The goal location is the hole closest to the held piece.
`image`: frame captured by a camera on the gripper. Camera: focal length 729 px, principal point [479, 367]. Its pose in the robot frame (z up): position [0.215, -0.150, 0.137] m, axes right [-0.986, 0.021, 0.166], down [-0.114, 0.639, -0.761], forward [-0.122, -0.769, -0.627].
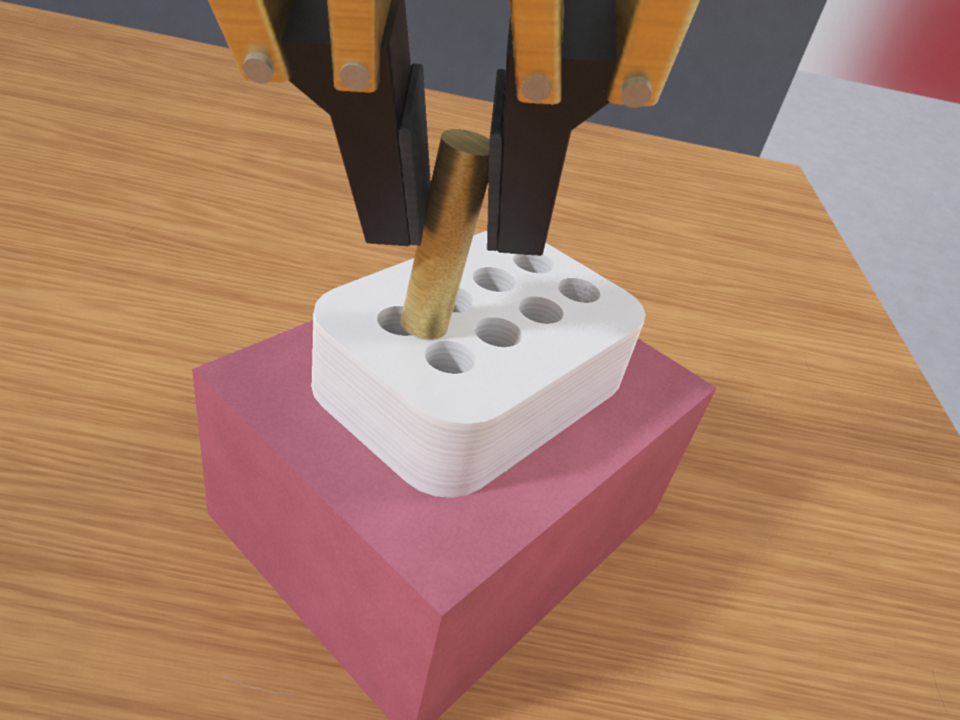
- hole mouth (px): [402, 320]
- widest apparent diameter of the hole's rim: 50 px
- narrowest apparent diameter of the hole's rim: 29 px
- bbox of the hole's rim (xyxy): [376, 305, 426, 335]
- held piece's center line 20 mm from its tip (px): [442, 252]
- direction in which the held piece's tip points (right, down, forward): [-0.24, 0.75, 0.62]
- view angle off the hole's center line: 54°
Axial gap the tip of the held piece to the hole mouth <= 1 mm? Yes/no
yes
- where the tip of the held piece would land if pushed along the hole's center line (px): [423, 326]
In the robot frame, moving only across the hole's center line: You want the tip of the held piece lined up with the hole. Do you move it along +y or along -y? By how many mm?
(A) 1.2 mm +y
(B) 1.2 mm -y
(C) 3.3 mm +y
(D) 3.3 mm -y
B
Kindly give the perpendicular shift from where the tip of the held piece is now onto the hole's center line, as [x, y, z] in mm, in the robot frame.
[5.3, -1.2, 0.0]
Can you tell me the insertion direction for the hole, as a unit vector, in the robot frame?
[0.00, 0.00, -1.00]
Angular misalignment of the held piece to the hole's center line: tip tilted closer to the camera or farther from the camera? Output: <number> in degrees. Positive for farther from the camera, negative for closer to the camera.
0
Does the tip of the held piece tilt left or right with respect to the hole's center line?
left
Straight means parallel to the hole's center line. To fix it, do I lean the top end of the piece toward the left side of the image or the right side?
Left side
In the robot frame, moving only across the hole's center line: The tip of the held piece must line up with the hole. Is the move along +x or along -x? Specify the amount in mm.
5.3 mm +x
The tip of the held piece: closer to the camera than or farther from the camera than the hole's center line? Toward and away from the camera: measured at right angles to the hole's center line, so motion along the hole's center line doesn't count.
closer
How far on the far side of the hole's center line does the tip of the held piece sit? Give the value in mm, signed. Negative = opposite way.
-1.0
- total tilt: 4°
